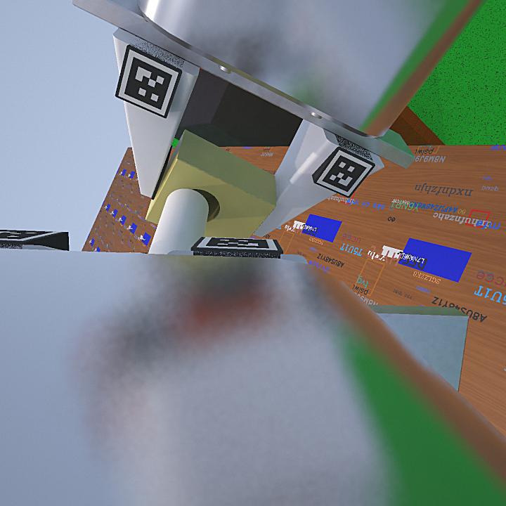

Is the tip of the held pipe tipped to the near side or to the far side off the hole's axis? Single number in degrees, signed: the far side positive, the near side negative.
+6.3
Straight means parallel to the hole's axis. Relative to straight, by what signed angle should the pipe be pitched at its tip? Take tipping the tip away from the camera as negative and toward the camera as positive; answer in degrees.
+6.3°
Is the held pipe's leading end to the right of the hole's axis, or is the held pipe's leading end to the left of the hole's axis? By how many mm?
left, 4 mm
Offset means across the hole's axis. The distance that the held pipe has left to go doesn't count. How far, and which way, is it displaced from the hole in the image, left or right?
4 mm left
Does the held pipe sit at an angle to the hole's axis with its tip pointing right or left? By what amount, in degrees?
right, 1.5°
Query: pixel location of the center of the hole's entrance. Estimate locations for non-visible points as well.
(197,206)
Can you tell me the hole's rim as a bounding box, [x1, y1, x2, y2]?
[175, 189, 219, 223]
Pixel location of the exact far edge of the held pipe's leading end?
(184,223)
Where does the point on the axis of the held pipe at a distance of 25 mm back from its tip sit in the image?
(177,245)
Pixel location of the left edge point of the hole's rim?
(175,202)
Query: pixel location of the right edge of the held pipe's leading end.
(208,211)
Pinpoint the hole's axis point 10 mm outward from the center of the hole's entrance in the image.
(195,223)
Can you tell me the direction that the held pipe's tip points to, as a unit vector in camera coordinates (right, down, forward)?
[0.01, -0.65, 0.76]
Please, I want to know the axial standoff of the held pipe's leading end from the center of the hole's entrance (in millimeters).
1 mm
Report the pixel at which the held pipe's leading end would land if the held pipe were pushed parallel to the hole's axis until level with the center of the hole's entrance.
(187,204)
